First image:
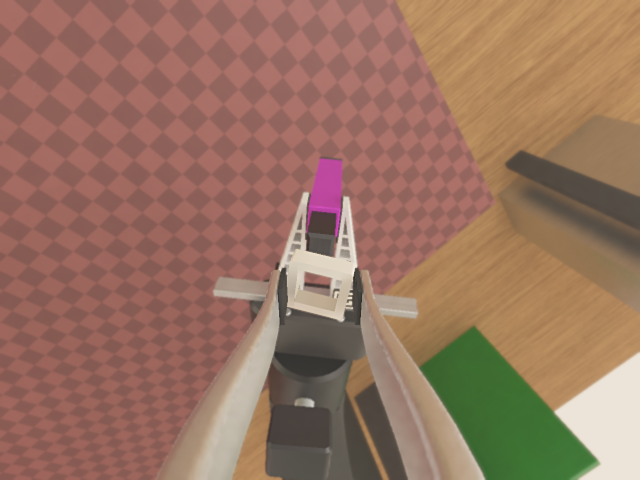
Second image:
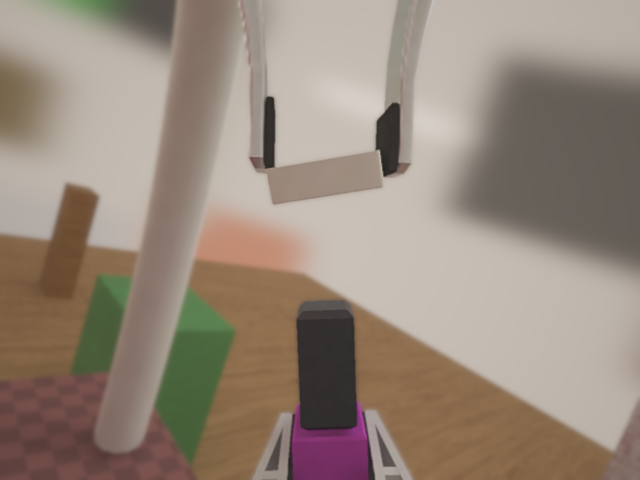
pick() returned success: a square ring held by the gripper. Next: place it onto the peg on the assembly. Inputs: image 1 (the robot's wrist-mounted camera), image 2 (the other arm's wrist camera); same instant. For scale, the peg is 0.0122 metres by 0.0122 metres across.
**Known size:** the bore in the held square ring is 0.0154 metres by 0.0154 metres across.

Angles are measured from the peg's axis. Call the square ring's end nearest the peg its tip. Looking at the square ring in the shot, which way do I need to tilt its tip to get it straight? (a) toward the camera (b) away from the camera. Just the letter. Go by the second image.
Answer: a
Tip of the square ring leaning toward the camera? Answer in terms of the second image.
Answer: No
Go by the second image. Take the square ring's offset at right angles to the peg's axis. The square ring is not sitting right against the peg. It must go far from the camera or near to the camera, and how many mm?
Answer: Near to the camera, by 1.0 mm.
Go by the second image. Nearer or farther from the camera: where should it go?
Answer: nearer
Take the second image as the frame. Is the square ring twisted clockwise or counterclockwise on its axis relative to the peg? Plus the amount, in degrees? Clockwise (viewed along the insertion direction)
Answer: Clockwise, 4°
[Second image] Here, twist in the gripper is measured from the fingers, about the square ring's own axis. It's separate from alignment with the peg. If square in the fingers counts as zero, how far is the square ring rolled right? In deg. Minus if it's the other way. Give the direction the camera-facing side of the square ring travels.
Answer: -8
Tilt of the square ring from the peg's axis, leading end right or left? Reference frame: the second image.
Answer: Right
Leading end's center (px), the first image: (320, 278)
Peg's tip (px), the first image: (319, 247)
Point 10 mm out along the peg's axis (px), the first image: (318, 259)
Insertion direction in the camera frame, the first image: [0.06, -0.47, 0.88]
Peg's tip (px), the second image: (324, 304)
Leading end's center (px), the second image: (329, 192)
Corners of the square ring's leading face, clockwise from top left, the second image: (271, 205), (286, 196), (375, 182), (385, 187)
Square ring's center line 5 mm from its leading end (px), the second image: (325, 169)
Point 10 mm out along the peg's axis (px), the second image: (323, 260)
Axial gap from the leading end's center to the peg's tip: 24.7 mm
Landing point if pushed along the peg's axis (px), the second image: (333, 303)
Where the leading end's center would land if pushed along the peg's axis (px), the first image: (324, 246)
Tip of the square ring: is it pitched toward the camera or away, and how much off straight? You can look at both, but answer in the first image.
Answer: Toward, 6°
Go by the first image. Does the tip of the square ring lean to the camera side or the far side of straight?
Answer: It leans to the camera side, by 6°.
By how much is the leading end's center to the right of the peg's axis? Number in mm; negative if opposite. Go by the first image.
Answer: 1.9
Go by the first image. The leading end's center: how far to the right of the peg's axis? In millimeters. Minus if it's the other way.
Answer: 1.9
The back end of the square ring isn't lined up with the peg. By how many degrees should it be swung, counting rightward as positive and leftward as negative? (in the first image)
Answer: +7°
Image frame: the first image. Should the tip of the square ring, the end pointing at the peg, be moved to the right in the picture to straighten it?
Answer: No
